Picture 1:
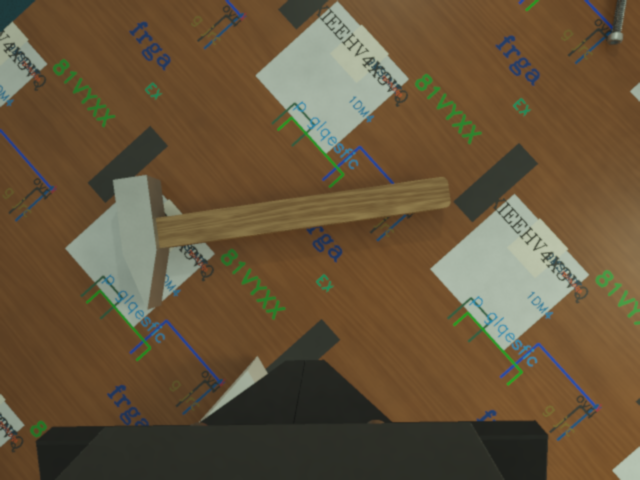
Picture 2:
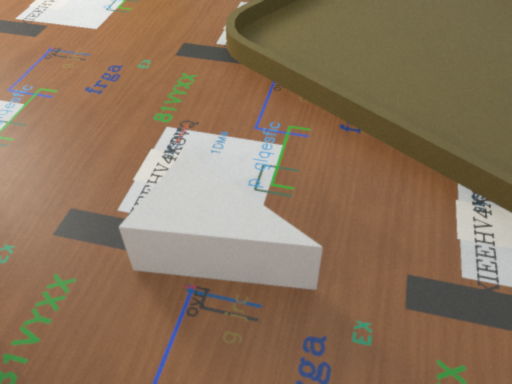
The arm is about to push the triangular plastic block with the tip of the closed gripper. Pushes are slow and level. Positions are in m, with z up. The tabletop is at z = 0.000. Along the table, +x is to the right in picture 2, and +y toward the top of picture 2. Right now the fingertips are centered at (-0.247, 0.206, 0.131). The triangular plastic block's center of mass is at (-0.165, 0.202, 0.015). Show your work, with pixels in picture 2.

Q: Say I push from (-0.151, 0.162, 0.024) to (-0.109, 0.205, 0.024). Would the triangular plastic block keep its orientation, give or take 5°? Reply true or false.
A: Center of mass: (209, 227)
Path: (238, 297) to (337, 209)
Looking along the push, its line passes 0.038 m right of the center of mass.
Pushing on the right turns it counterclockwise.
Answer: false
